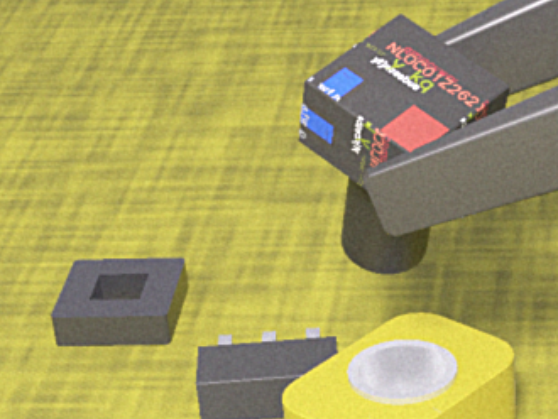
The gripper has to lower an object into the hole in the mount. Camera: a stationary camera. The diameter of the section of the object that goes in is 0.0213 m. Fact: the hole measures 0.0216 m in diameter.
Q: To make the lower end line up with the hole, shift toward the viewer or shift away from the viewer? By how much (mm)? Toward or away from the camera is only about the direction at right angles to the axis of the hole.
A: 17.3 mm toward
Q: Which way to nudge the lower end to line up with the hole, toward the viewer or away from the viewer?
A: toward
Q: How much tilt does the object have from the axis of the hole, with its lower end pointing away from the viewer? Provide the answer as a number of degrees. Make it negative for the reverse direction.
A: 20
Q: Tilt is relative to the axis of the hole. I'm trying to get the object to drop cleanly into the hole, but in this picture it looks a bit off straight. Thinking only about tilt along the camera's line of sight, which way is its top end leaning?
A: Toward the camera
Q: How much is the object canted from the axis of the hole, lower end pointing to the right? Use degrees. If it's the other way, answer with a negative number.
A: -8
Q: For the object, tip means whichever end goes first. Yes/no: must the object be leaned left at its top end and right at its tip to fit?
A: yes
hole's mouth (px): [402, 368]
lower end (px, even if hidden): [383, 246]
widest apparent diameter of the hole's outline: 88 px
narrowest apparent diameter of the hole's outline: 47 px
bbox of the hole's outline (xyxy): [358, 345, 446, 392]
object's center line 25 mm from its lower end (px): [393, 176]
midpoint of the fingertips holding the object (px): [360, 160]
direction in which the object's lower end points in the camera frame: [-0.09, 0.62, 0.78]
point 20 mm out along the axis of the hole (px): [397, 298]
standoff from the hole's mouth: 24.8 mm
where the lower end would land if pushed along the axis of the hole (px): [389, 332]
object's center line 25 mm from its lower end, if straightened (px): [376, 155]
